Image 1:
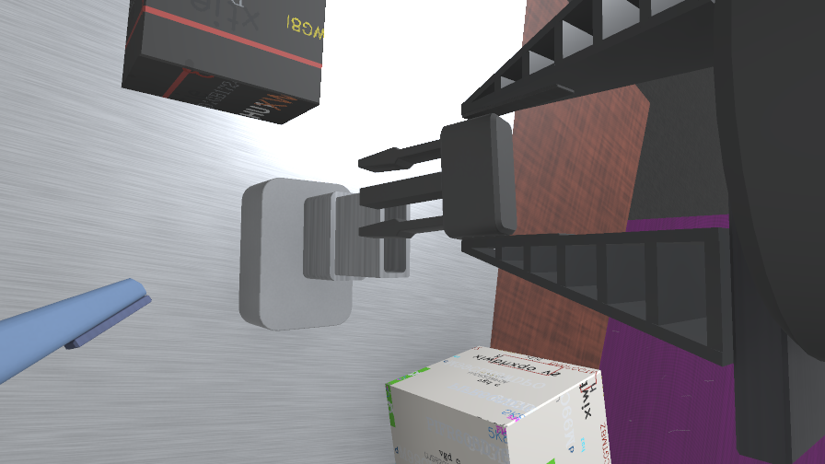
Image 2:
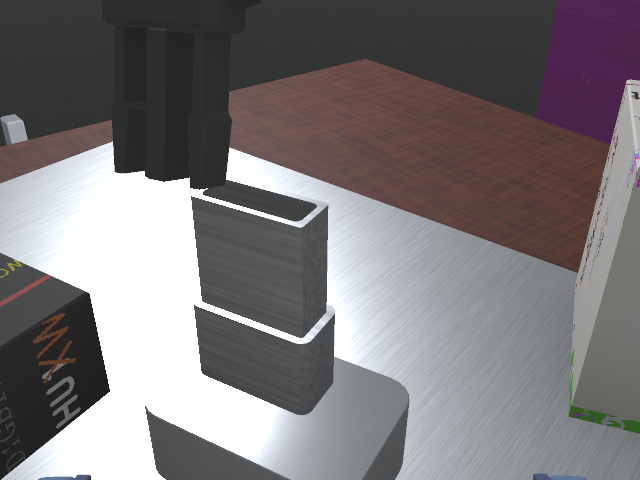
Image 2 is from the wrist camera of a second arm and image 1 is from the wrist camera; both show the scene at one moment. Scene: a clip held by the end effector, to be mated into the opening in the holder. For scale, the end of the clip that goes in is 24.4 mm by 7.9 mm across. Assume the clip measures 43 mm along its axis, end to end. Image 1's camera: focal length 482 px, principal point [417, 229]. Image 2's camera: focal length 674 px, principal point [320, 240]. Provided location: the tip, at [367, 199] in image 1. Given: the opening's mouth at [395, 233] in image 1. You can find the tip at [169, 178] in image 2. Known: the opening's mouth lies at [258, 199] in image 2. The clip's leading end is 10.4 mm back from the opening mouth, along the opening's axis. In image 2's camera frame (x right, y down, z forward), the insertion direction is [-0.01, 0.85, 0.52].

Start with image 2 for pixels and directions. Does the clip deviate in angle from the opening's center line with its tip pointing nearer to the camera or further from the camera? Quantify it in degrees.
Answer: nearer, 15.7°
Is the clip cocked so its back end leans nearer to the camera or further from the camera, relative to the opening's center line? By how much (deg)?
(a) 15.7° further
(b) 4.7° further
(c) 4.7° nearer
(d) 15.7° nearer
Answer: a
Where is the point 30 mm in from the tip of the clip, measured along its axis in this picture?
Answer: [172, 16]
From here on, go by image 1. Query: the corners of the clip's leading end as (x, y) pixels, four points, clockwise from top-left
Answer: [358, 159], [376, 165], [376, 238], [358, 236]
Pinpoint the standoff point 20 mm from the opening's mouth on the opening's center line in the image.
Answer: [435, 231]
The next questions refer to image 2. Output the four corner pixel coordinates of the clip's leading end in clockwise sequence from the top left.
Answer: [113, 172], [142, 168], [226, 184], [198, 189]
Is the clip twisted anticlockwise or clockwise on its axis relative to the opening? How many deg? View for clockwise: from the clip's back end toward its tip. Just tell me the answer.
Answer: clockwise, 2.7°
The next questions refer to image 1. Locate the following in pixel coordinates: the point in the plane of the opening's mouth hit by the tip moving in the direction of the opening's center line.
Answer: [348, 202]
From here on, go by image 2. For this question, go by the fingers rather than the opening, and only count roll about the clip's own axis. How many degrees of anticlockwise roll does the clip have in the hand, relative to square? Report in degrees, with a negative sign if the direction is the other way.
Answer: -3.4
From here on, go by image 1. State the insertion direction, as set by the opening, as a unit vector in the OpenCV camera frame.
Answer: [-0.62, 0.04, 0.78]
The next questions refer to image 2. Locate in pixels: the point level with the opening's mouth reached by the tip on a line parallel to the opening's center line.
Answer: [174, 224]
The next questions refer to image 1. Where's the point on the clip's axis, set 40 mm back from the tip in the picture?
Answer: [495, 175]
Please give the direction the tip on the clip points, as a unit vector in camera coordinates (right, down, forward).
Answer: [-0.82, 0.11, 0.56]
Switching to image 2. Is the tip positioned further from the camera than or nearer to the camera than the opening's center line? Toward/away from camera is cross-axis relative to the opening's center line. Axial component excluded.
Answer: nearer
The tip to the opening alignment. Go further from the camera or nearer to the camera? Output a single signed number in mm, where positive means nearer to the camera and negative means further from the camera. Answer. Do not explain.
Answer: -8
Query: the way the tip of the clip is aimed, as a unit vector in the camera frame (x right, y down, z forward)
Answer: [-0.08, 0.96, 0.26]
